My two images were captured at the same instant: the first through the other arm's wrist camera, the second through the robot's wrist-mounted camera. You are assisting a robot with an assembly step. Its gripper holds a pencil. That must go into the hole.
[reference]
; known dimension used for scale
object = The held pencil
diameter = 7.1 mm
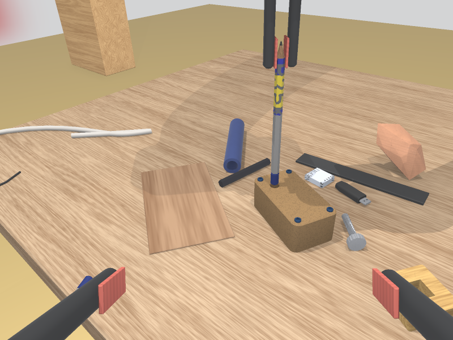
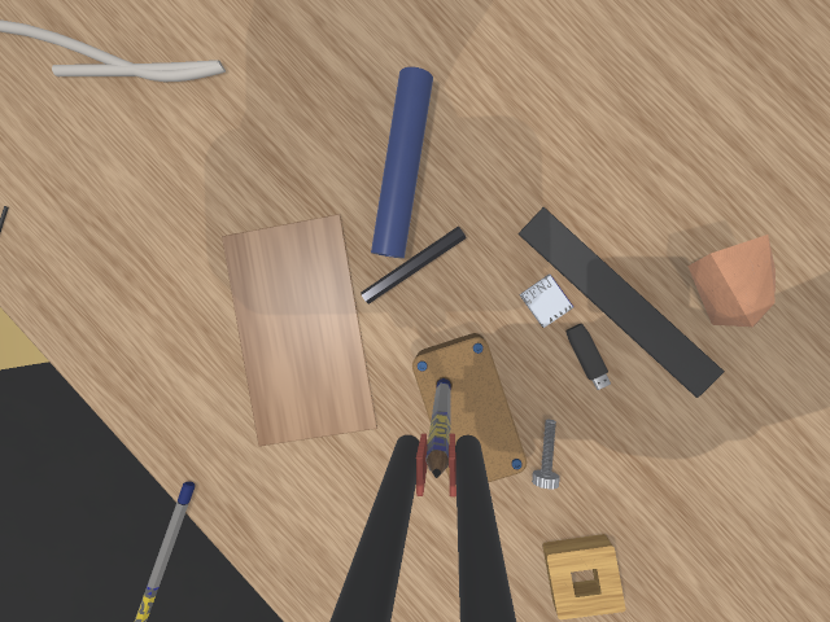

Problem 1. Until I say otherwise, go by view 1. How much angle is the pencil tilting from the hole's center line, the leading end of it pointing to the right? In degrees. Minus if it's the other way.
0
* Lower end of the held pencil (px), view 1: (274, 183)
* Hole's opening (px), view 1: (274, 185)
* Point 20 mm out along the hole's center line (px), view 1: (275, 165)
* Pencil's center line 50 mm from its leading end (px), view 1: (276, 132)
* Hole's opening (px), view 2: (444, 385)
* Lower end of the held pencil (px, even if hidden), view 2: (443, 385)
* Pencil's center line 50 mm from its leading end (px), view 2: (441, 408)
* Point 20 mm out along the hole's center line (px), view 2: (443, 393)
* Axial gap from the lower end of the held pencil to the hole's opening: 1.6 mm
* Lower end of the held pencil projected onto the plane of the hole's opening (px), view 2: (443, 384)
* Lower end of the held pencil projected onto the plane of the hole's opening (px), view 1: (274, 185)
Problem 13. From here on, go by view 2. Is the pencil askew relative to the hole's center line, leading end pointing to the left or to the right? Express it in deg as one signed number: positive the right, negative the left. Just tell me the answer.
0
